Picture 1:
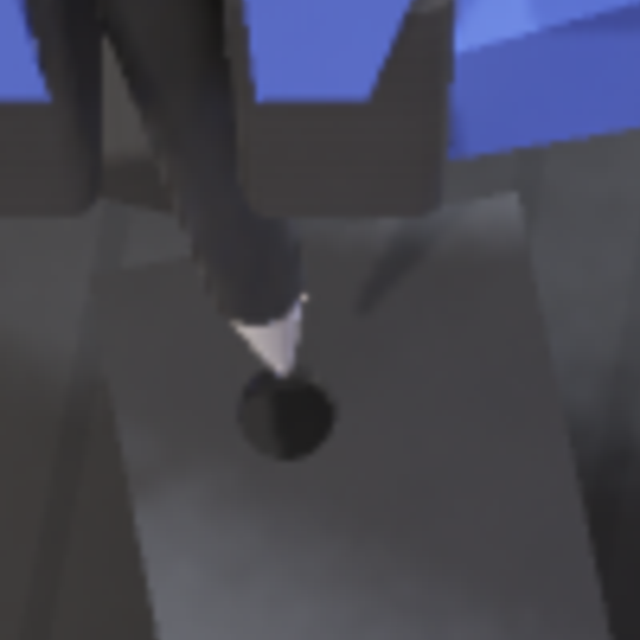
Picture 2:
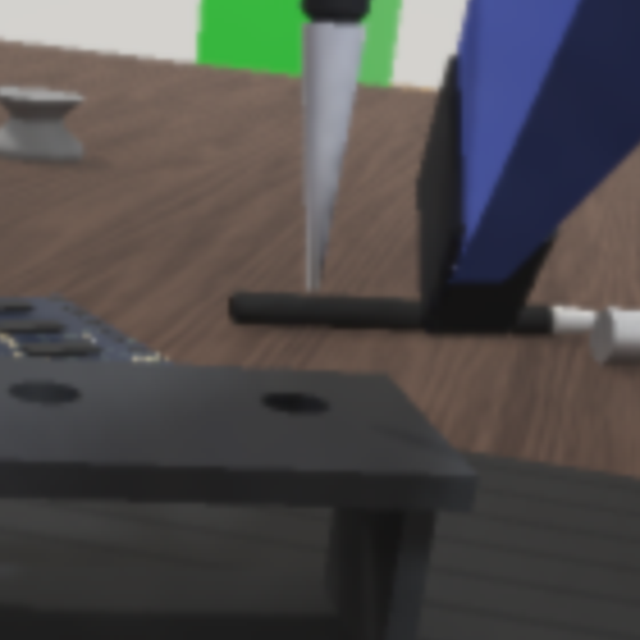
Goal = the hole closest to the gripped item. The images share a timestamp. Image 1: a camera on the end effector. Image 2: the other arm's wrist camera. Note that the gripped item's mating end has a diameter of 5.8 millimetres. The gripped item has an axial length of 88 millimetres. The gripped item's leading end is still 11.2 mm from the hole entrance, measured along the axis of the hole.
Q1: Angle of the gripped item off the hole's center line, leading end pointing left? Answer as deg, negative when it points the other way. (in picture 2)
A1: -2
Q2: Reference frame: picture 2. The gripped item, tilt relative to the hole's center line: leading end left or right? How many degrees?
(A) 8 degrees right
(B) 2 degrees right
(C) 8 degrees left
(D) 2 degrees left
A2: B
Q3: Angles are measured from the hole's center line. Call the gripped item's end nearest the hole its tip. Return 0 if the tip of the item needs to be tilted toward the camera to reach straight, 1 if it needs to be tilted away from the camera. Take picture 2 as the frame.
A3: 1
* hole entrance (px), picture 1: [286, 412]
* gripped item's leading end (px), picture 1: [283, 365]
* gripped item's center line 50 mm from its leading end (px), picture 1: [215, 150]
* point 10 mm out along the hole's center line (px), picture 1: [282, 376]
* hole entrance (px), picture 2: [295, 403]
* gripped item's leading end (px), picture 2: [313, 289]
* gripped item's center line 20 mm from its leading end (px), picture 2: [331, 61]
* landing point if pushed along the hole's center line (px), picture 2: [299, 403]
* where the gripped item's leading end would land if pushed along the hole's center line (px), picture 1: [288, 406]
